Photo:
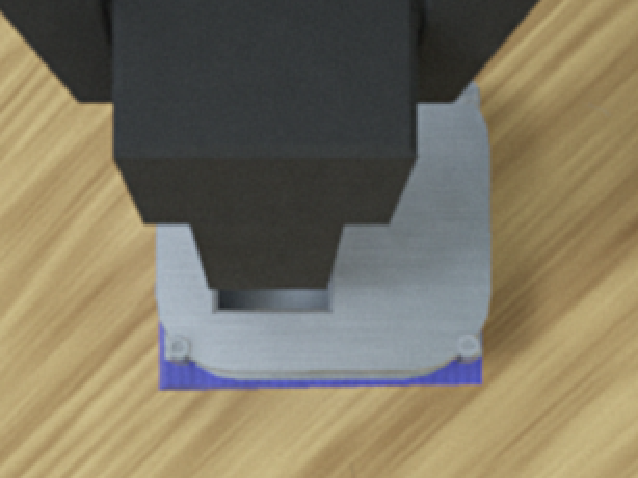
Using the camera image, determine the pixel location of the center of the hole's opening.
[272, 252]

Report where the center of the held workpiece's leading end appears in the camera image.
[267, 233]

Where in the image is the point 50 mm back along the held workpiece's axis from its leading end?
[266, 146]

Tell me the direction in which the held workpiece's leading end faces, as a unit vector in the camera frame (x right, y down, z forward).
[0.00, 0.07, 1.00]

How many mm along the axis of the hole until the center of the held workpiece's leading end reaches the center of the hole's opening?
Unclear from nearly end-on: about 16 to 39 mm. A side view would help.

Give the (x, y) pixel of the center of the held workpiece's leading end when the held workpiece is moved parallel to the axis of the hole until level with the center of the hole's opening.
[272, 252]

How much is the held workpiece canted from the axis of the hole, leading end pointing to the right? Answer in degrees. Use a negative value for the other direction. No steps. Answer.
-3

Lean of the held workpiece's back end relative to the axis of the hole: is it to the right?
yes

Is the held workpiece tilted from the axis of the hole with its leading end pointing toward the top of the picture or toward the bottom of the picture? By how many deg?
down, 3°

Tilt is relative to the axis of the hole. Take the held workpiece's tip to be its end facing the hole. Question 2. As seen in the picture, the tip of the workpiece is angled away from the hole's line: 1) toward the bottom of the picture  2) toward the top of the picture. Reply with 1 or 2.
1

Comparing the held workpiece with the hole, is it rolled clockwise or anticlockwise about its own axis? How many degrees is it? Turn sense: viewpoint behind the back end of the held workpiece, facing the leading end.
0°
